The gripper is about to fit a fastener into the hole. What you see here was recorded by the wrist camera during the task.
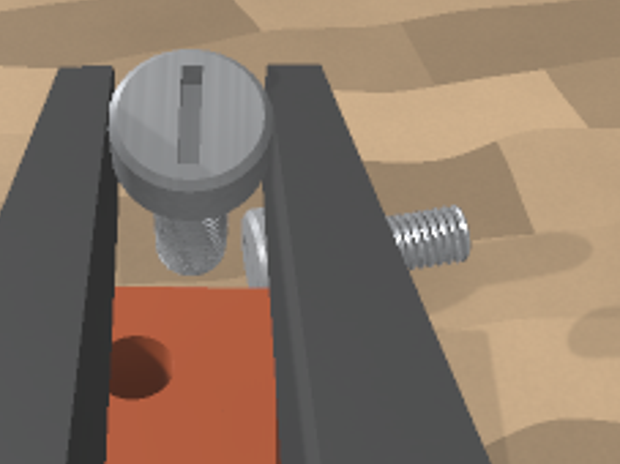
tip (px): [191, 245]
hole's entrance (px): [134, 367]
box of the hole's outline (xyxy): [94, 336, 174, 399]
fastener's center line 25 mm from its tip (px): [190, 134]
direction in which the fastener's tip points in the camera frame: [0.01, 0.47, 0.88]
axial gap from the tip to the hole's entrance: 13 mm
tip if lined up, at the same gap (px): [127, 288]
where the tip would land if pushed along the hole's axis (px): [194, 324]
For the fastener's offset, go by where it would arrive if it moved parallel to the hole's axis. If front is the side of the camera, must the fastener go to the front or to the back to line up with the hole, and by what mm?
To the front, 6 mm.
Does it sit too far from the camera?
Yes.
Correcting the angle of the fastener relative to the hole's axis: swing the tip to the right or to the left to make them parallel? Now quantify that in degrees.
0°
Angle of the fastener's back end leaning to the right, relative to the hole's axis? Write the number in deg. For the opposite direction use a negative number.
0
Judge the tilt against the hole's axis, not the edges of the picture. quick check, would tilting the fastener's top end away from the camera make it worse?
no
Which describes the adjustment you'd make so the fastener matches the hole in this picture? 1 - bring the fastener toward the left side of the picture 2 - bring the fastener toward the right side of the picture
1
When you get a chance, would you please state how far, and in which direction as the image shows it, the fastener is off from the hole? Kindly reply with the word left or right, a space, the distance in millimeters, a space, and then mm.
right 7 mm
